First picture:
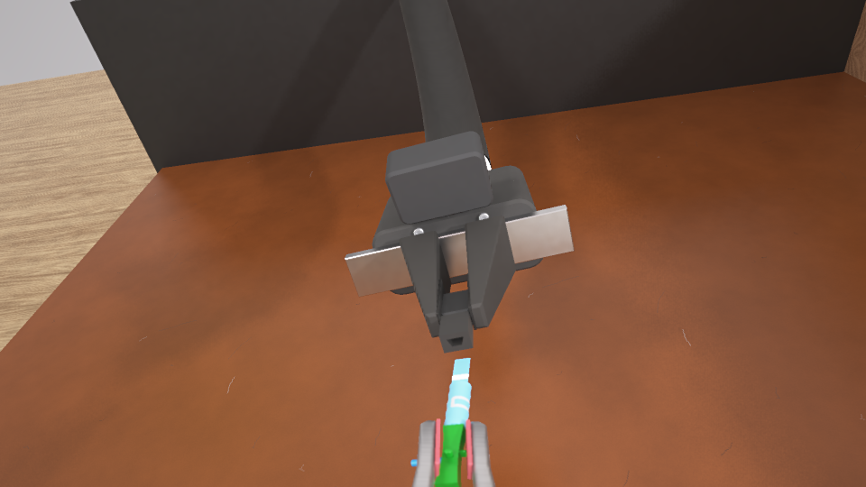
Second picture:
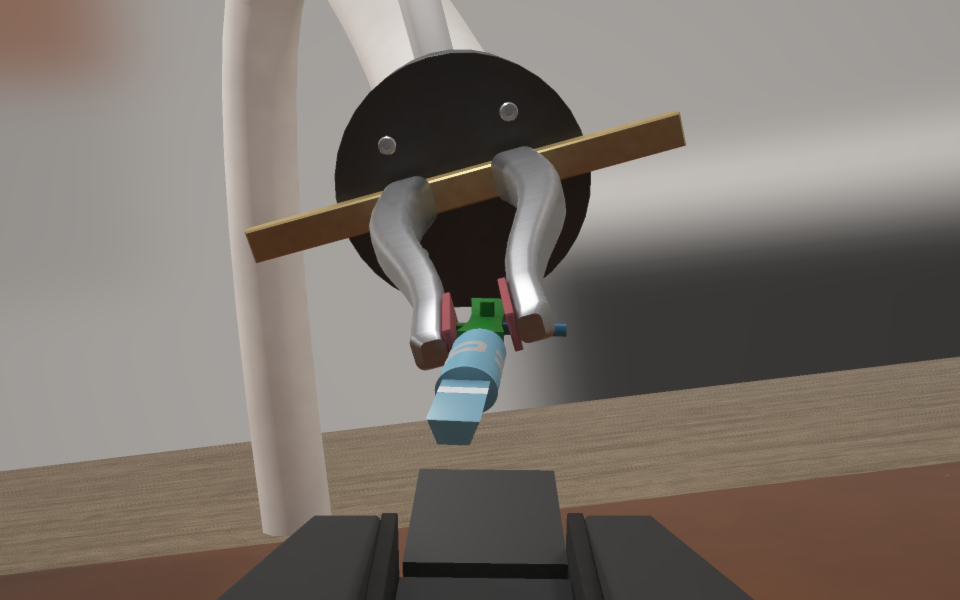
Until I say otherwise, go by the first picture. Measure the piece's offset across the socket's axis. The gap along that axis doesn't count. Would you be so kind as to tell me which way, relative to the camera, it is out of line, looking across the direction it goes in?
Toward the camera
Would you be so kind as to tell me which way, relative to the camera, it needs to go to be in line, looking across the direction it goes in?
Away from the camera
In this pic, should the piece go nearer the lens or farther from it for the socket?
Farther
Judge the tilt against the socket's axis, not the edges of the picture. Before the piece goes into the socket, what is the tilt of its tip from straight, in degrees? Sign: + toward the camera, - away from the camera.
+4°
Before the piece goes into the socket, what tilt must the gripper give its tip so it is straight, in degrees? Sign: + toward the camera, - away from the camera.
-4°
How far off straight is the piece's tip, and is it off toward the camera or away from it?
4°, toward the camera
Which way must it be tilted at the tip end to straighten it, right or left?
left
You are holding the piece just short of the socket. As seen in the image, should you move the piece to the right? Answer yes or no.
No
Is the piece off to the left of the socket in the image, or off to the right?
It's off to the right.
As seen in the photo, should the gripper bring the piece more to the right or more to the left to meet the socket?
It should bring it more to the left.
